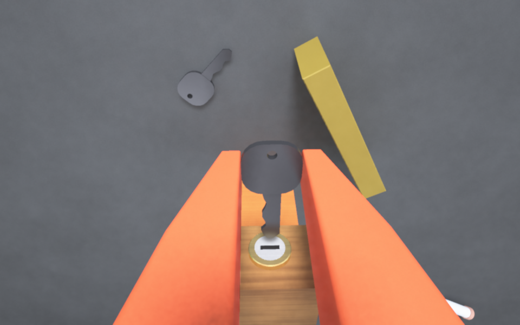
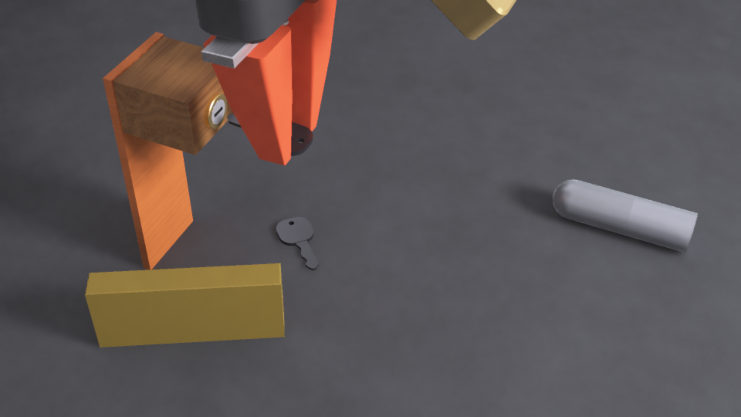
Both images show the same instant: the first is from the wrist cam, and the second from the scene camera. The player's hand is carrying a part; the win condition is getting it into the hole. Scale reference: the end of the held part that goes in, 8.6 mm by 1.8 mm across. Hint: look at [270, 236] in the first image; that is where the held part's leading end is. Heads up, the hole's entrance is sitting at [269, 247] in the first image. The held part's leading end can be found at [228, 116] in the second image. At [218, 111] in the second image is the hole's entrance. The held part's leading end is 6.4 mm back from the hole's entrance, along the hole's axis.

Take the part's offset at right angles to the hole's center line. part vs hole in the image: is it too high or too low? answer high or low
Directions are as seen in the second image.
low
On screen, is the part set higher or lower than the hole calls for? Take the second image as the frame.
lower
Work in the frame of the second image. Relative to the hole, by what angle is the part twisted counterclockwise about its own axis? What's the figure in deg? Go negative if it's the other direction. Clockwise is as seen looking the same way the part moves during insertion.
0.0
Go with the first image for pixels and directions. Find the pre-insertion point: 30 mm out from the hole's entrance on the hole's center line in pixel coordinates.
[270, 202]
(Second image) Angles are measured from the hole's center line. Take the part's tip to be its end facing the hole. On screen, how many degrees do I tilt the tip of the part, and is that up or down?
3.0°, down
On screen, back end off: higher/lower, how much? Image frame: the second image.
Lower, 3.0°
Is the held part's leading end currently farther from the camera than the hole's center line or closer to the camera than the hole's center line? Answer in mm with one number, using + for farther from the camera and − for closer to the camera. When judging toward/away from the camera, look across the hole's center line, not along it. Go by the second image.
0.7
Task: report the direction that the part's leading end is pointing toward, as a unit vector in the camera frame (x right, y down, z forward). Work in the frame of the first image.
[0.00, 0.82, 0.57]
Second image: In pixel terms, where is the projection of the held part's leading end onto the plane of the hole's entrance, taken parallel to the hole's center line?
[218, 113]
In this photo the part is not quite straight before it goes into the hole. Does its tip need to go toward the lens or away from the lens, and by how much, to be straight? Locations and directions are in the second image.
Away from the lens, 2.4°
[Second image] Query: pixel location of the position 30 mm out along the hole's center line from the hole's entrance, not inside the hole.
[264, 125]
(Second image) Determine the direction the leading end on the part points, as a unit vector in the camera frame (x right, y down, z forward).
[-0.91, -0.34, 0.24]
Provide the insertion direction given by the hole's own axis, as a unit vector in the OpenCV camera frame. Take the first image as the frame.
[0.00, 0.78, 0.62]
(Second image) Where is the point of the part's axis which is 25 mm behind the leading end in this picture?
[266, 130]
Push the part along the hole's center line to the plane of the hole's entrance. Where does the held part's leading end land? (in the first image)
[269, 245]
